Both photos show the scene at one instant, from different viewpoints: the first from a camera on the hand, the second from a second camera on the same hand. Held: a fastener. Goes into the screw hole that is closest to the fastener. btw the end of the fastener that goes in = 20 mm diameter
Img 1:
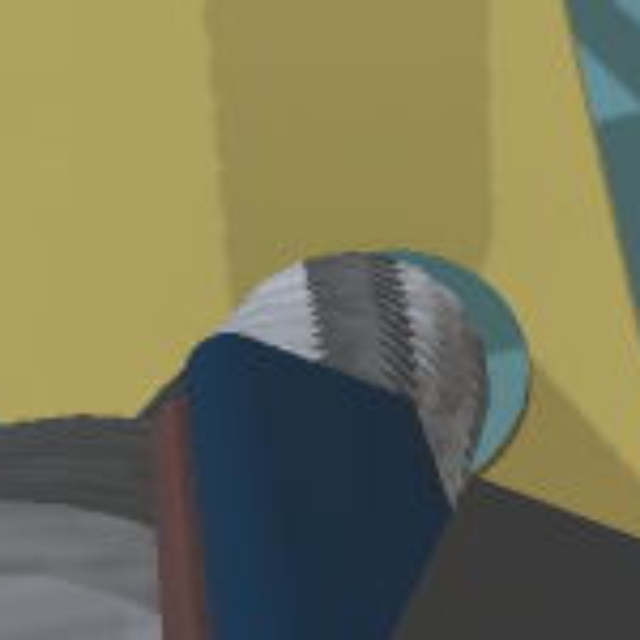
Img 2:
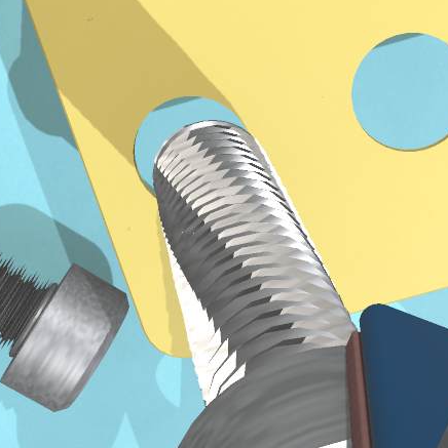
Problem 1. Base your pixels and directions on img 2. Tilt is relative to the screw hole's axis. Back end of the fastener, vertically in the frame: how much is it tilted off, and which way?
8°, down
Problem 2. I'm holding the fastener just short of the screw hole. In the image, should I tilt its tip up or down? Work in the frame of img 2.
Down
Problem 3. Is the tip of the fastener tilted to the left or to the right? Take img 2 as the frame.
The tip is tilted to the left.
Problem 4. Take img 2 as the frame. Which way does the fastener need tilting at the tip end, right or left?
Right
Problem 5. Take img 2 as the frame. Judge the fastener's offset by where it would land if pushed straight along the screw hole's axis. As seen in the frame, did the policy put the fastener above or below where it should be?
Below
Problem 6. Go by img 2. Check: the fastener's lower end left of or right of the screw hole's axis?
right
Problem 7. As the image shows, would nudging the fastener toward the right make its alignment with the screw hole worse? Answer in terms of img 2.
Yes
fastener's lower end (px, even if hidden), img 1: x=356, y=381
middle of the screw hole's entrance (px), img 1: x=394, y=380
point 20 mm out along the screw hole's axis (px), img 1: x=416, y=483
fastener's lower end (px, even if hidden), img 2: x=210, y=173
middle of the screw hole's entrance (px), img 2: x=192, y=155
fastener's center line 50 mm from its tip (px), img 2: x=264, y=319
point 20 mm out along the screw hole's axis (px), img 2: x=183, y=184
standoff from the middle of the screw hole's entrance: 5.4 mm
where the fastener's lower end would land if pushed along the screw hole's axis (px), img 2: x=211, y=165
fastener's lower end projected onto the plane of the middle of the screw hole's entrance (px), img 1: x=351, y=356
